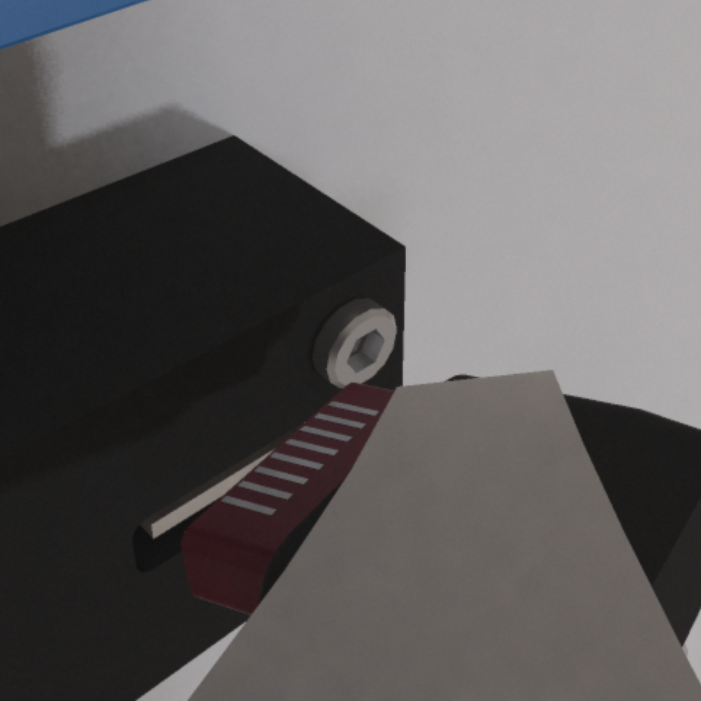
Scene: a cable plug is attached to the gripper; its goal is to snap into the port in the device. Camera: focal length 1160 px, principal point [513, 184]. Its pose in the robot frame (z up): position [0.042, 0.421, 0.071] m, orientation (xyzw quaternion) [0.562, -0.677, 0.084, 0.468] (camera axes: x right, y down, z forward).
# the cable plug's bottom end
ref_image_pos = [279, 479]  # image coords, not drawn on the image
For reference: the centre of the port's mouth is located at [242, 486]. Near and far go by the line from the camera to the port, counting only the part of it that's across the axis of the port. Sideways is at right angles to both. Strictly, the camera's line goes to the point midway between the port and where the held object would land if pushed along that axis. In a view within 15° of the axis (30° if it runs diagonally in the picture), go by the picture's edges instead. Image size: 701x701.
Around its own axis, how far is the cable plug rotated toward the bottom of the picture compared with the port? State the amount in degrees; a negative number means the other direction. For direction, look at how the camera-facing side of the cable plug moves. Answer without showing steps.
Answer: -4

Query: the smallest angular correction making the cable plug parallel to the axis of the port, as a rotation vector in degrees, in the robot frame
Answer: [-17, -13, 0]

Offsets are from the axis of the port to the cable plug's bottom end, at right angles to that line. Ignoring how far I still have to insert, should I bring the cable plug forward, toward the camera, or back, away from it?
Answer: I should bring it back.

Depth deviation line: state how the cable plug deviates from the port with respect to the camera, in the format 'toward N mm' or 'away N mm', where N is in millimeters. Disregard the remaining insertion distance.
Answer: toward 11 mm

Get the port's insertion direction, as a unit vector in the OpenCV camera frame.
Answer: [-0.73, -0.41, 0.55]

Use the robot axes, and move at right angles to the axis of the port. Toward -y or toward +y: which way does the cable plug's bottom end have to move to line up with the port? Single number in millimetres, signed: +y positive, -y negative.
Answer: -3

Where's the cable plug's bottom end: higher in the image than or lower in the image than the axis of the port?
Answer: Higher

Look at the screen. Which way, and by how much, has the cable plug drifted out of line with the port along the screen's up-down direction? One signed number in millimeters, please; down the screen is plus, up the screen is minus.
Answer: -2 mm

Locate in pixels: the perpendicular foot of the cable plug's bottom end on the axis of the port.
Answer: [327, 564]

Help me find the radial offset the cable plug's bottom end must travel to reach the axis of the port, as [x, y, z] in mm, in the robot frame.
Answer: [-10.5, -3.4, 0.0]

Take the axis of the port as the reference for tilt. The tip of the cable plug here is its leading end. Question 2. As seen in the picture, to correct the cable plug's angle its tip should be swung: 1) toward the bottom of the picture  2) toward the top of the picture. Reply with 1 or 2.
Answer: 2

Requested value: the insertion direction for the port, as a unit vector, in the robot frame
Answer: [0.00, 0.00, -1.00]

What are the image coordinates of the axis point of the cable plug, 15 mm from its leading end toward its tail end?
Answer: [502, 538]

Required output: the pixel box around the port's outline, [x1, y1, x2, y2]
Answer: [132, 408, 337, 572]
